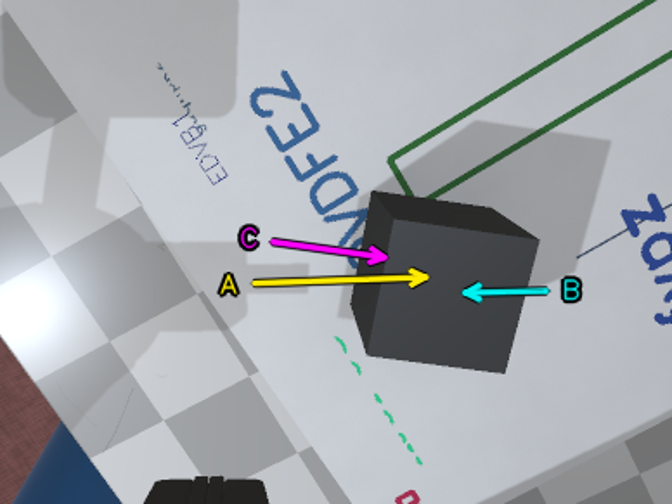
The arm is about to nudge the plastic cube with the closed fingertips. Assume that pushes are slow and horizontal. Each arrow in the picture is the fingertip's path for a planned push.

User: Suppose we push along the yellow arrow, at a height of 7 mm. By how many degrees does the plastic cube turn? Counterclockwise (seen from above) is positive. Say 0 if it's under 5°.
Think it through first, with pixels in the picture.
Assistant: The push goes from (254, 283) to (425, 277).
In the picture, it goes mostly right.
The center of mass is at (433, 275). Projected to the push's height, it's at (422, 261).
The push's line passes below the center of mass.
Pushing right, below the center of mass, turns it counterclockwise.
Answer: 32
